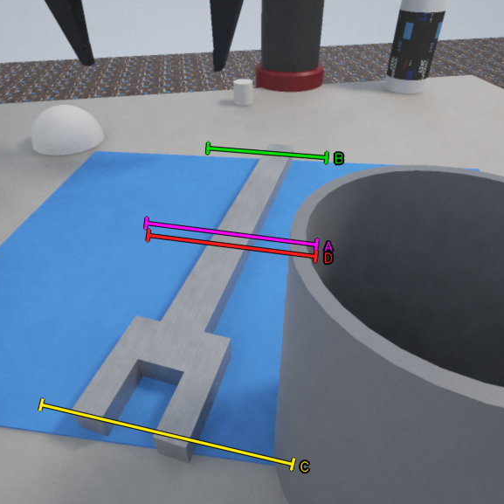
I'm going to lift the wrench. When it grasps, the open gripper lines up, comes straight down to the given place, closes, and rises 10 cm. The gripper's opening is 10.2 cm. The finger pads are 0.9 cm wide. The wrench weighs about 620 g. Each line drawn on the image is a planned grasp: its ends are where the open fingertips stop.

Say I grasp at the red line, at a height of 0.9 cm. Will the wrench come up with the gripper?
Yes
